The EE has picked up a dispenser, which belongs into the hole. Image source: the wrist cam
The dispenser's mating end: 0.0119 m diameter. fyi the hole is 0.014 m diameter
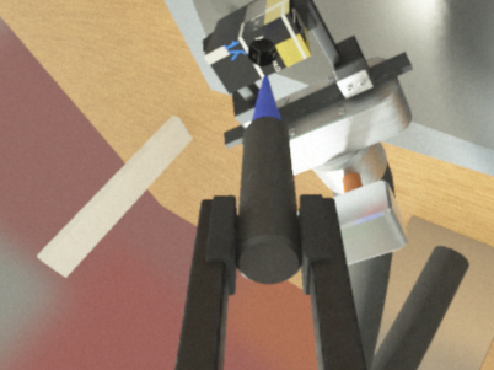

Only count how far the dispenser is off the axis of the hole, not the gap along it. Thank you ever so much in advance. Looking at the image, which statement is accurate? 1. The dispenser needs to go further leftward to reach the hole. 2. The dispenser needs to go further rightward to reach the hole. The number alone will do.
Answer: 1
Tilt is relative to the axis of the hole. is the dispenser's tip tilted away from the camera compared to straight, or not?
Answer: yes
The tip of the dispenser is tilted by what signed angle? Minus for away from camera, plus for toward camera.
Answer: -5°
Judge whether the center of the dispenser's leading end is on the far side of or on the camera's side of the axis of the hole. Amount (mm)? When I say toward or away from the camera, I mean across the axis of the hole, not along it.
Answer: 0.7 mm to the far side
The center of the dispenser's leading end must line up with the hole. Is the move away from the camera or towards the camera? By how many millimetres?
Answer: 0.7 mm towards
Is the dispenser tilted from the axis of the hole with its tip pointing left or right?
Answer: left
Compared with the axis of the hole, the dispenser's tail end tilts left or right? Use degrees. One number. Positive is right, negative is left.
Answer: +2
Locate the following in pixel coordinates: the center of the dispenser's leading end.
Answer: (265, 78)
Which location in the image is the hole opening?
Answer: (262, 52)
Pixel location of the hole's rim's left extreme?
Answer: (247, 51)
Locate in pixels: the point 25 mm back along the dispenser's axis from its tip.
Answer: (266, 104)
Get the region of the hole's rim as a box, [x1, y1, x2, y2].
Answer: [247, 38, 277, 66]
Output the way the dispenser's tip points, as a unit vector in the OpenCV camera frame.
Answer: [0.01, -0.52, 0.86]
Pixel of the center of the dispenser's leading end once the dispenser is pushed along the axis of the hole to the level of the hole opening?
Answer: (267, 54)
